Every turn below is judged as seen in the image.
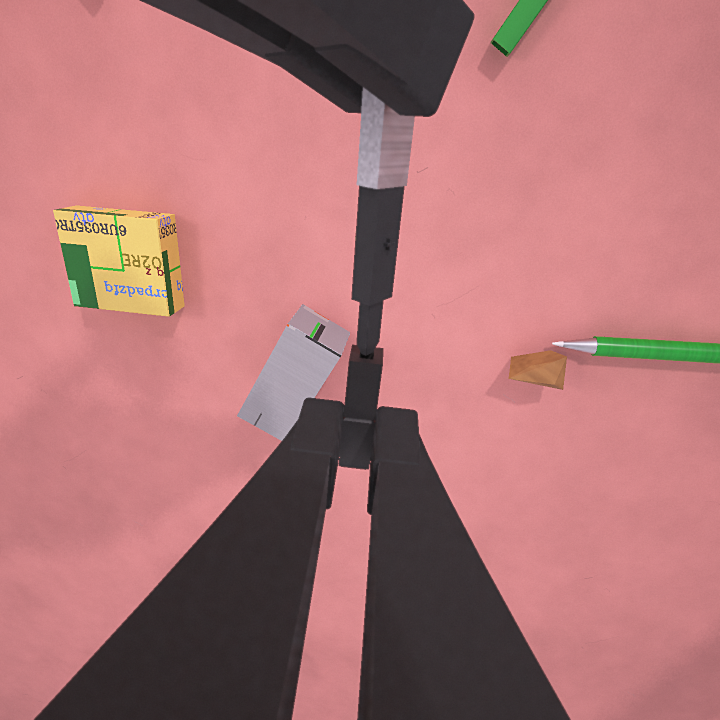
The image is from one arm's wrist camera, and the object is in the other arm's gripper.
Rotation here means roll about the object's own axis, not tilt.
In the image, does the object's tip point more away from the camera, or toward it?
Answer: Away
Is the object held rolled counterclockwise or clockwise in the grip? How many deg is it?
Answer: 15 degrees counterclockwise
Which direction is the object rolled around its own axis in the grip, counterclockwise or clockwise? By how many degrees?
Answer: 15 degrees counterclockwise
